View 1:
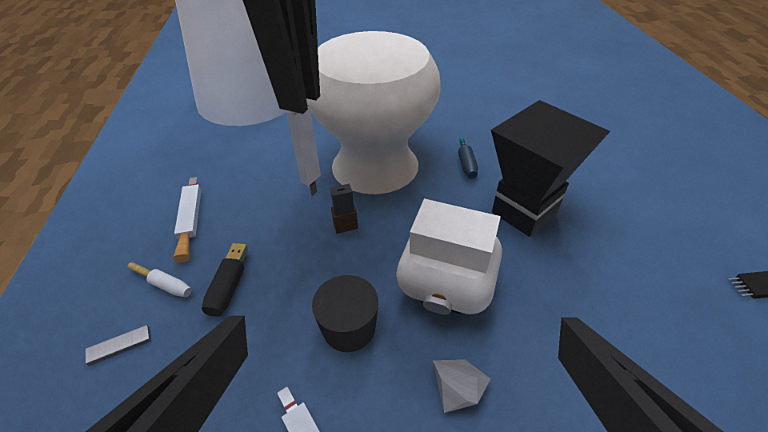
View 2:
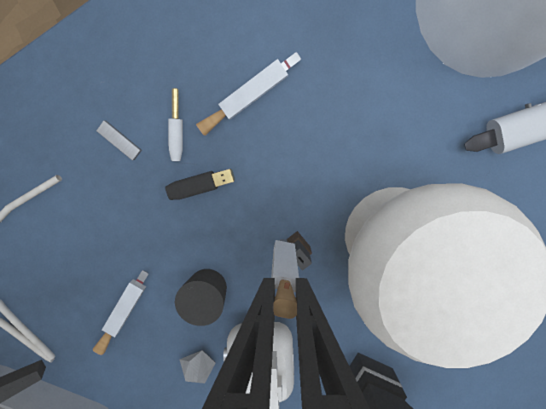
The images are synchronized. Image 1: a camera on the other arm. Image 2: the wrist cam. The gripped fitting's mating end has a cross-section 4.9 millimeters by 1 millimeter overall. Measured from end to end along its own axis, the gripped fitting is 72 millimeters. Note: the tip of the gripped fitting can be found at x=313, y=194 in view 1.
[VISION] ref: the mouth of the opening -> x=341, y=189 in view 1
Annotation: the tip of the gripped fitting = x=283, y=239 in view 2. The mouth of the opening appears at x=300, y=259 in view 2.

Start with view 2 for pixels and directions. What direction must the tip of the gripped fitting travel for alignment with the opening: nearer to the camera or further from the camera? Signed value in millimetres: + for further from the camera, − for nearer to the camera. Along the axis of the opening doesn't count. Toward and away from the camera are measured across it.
+13

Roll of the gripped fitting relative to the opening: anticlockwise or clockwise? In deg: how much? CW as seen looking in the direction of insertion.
Hard to tell from this view: probably between 18.0° anticlockwise and 47.0° anticlockwise. I'd look again from closer, or from another side.
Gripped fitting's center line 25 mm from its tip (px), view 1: x=307, y=158
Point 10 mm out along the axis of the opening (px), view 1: x=339, y=176
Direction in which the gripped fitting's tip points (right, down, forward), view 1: [0.02, 0.70, 0.71]
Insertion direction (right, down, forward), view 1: [0.02, 0.70, 0.71]
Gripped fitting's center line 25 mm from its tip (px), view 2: x=284, y=256
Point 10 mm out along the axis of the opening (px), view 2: x=302, y=266
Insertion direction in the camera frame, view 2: [0.03, -0.20, 0.98]
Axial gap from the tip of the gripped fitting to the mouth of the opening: 1 mm
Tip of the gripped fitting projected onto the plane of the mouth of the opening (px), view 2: x=283, y=239
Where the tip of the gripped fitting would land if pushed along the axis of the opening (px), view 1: x=314, y=195

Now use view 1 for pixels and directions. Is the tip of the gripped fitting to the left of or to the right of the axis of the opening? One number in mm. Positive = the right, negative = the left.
-15
